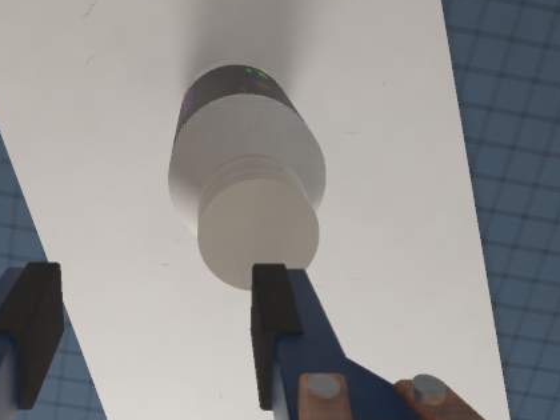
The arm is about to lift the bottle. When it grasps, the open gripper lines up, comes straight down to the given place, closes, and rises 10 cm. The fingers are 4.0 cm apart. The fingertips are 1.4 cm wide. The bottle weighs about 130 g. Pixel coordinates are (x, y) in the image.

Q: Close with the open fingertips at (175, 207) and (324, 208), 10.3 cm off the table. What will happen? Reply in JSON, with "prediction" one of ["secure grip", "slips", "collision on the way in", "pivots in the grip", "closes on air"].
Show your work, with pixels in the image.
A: Way in: clear.
The fingers overlap it by 2.3 cm from their tips.
Width at the pads: 2.8 cm
Once gripped, the pads press on it about 30° from head-on.
Weight: about 130 g
Center of mass: (240, 147), 0.2 cm horizontally from the middle of where it's gripped
The pads can hold that.
Answer: {"prediction": "secure grip"}
